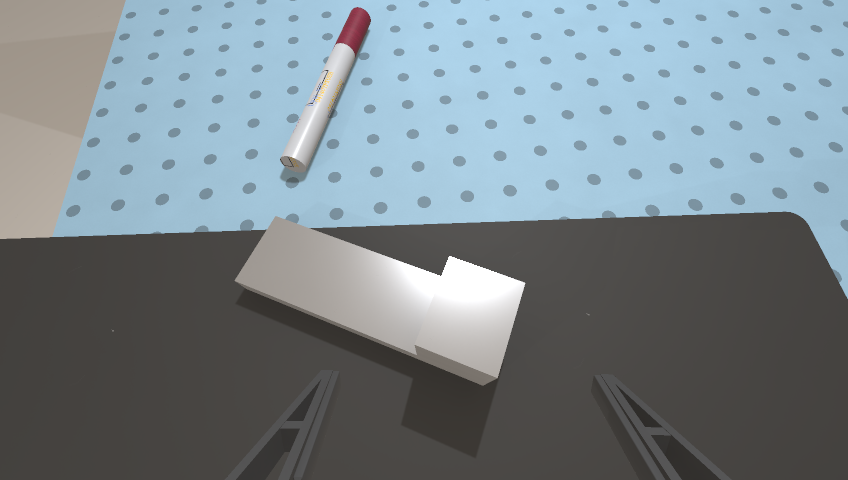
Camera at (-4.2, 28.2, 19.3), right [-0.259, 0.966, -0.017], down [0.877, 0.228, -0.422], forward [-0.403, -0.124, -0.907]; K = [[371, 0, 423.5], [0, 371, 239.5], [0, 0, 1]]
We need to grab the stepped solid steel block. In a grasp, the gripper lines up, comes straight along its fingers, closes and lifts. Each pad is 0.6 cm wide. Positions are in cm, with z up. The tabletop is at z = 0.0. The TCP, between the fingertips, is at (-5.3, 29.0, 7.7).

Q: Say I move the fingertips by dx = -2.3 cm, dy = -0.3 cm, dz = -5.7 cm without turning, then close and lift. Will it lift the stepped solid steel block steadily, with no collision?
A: No.

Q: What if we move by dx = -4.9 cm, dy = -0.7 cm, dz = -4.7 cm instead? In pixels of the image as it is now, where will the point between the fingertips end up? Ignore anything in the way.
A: (463, 276)
